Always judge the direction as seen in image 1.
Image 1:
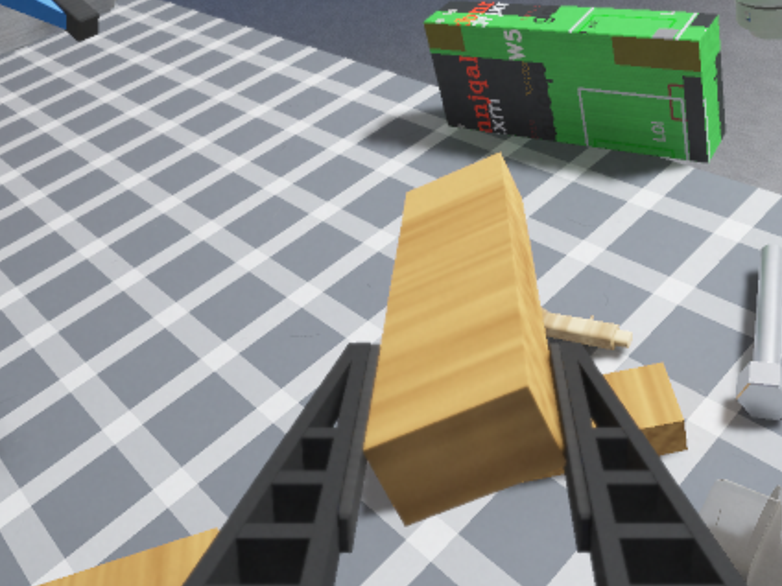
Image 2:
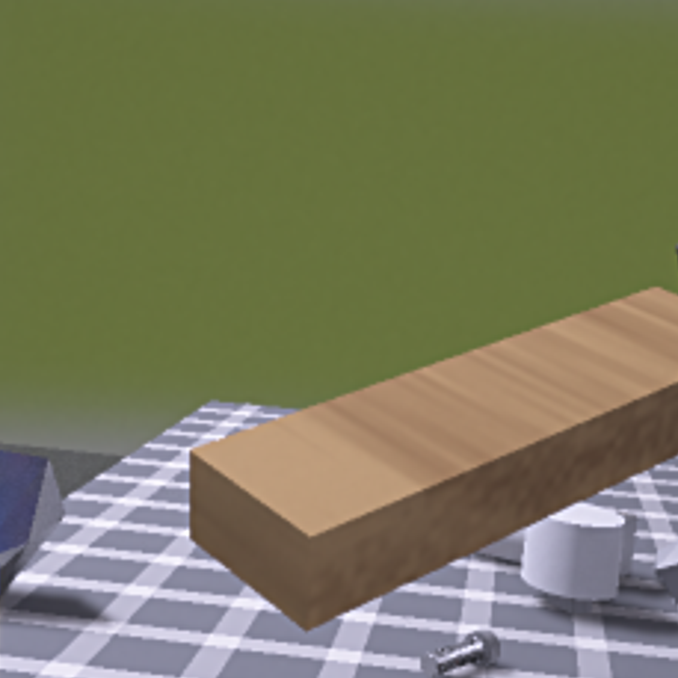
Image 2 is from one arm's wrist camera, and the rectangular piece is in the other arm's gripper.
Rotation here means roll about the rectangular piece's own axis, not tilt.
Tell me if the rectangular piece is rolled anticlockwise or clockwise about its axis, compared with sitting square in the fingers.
anticlockwise
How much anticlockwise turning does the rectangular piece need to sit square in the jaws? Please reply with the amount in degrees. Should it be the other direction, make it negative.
-24.4
